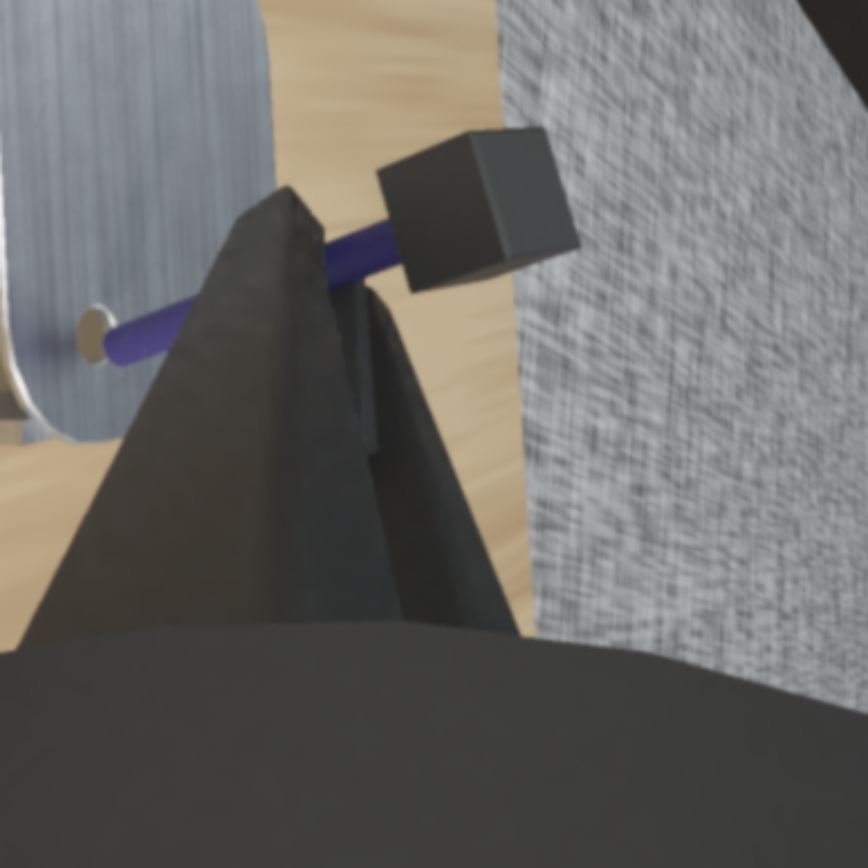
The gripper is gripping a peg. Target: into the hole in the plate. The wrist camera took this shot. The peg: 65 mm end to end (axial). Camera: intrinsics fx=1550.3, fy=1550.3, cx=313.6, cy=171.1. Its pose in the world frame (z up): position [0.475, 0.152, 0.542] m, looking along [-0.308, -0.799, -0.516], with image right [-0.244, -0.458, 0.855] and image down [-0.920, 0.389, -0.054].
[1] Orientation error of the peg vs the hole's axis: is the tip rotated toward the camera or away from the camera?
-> Away
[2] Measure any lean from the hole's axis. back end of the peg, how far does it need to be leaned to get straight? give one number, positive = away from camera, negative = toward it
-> +13°
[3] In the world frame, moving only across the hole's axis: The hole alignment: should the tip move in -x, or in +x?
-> +x
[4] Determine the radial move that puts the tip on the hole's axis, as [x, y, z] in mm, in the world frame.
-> [0.8, -1.6, 0.0]
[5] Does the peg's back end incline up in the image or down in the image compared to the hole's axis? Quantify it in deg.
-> Up, 14°
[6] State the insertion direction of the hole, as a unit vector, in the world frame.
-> [0.00, 0.00, -1.00]
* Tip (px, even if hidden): (117, 347)
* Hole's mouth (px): (97, 335)
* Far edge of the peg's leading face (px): (130, 346)
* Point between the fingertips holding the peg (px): (314, 262)
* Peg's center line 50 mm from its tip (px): (416, 232)
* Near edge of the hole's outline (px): (79, 335)
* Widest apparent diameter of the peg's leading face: 34 px
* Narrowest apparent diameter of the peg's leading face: 26 px
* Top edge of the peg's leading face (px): (115, 330)
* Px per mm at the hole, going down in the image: 8.0
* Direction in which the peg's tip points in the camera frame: [-0.70, 0.31, 0.65]
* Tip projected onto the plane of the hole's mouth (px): (91, 347)
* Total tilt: 19°
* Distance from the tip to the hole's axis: 1.8 mm
